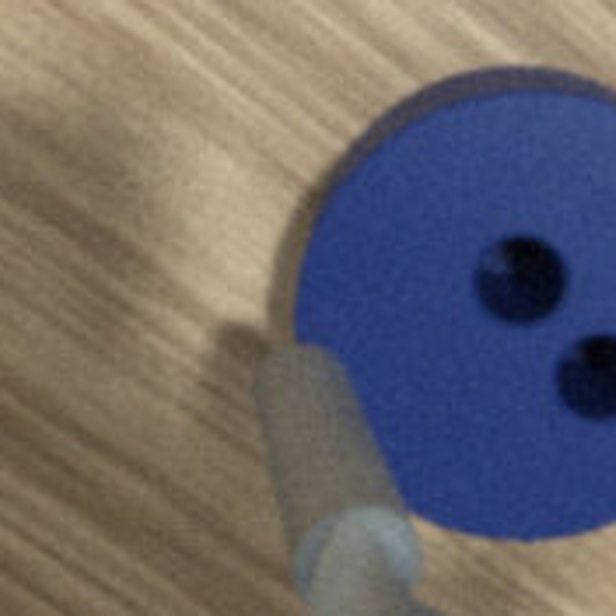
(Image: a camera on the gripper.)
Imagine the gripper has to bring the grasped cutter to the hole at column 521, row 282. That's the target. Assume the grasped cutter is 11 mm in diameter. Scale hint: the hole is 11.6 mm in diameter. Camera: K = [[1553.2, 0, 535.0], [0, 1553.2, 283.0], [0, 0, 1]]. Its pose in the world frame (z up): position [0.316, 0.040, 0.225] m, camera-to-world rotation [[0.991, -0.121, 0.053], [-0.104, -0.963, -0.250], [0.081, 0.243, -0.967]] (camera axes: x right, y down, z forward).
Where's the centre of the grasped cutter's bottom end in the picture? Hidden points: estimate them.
[299, 386]
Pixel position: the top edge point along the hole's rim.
[521, 239]
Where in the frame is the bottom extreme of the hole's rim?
[521, 325]
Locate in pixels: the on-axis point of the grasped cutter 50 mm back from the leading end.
[359, 566]
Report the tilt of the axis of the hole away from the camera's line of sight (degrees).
14.6°
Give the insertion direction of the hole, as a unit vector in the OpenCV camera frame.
[-0.08, -0.24, 0.97]
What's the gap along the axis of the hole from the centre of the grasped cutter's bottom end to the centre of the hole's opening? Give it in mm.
Can't tell exactly from nearly end-on: probably 22 to 43 mm. A look from the side would help.
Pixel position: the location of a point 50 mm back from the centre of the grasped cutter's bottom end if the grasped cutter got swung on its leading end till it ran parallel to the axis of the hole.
[260, 570]
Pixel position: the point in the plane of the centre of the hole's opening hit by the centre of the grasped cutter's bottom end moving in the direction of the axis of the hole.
[312, 328]
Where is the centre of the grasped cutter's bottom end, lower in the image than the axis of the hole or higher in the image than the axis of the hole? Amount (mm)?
lower, 5.5 mm
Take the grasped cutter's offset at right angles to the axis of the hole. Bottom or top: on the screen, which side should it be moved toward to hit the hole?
top
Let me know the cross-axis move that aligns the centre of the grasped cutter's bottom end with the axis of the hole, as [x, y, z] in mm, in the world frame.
[27.6, 2.7, 0.0]
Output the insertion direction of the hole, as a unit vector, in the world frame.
[0.00, 0.00, -1.00]
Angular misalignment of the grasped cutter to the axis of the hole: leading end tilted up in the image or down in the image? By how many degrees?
up, 0.3°
